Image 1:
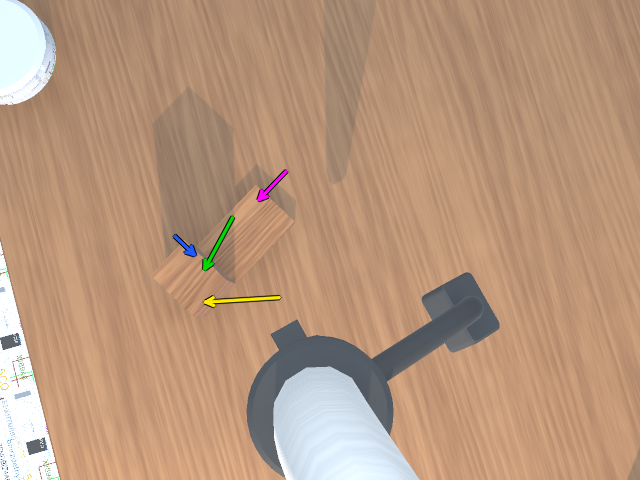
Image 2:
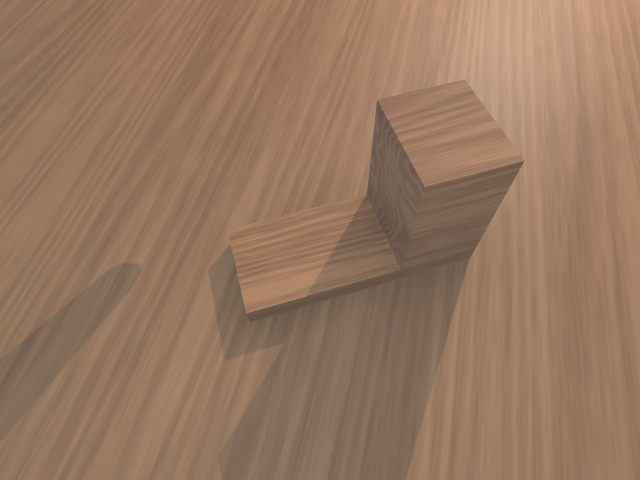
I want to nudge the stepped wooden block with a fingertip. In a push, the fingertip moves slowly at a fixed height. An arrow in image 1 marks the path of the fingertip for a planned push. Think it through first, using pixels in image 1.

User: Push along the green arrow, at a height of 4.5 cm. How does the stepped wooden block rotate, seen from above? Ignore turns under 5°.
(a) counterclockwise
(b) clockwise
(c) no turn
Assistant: Center of mass: (207, 269)
Path: (232, 217) to (204, 268)
The line of the push goes through the center of mass.
That leaves almost no lever to turn it.
Answer: c
